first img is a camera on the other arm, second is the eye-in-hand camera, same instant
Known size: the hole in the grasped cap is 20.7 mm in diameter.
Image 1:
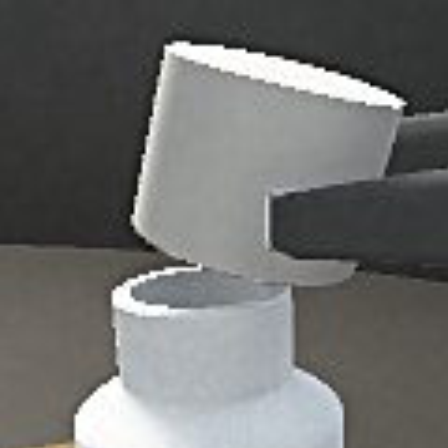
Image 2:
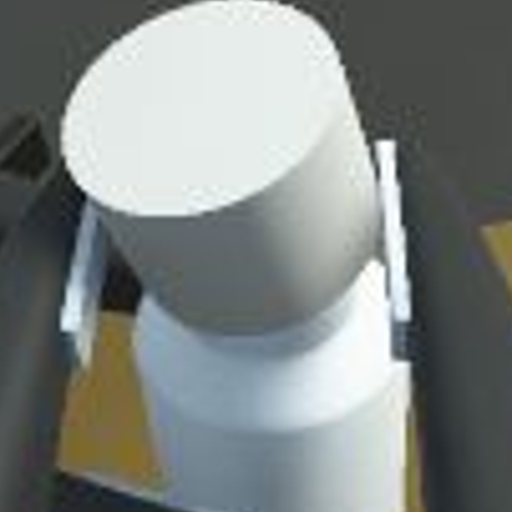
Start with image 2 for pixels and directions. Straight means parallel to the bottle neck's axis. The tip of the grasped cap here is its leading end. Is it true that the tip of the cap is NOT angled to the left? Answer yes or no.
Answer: yes
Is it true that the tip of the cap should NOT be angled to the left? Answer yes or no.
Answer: no
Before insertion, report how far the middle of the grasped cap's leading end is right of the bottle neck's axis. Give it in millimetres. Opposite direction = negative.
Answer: -0.4
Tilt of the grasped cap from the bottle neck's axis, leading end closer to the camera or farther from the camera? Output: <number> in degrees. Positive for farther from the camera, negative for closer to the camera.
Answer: +10
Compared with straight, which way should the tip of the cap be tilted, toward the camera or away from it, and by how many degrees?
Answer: Toward the camera, 10°
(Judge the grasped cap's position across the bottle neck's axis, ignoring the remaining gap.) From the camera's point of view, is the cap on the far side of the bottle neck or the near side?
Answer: The near side
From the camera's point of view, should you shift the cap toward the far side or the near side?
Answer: The far side
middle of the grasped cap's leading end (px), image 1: [244, 240]
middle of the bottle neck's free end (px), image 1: [201, 286]
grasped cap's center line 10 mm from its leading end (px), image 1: [264, 156]
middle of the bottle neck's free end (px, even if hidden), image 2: [261, 226]
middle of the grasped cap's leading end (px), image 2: [257, 228]
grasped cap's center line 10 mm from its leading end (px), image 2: [229, 167]
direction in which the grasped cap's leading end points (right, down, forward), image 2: [0.26, 0.60, 0.75]
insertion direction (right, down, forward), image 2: [0.07, 0.77, 0.64]
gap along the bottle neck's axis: 4.7 mm
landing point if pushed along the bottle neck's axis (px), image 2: [260, 261]
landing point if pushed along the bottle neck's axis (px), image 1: [245, 280]
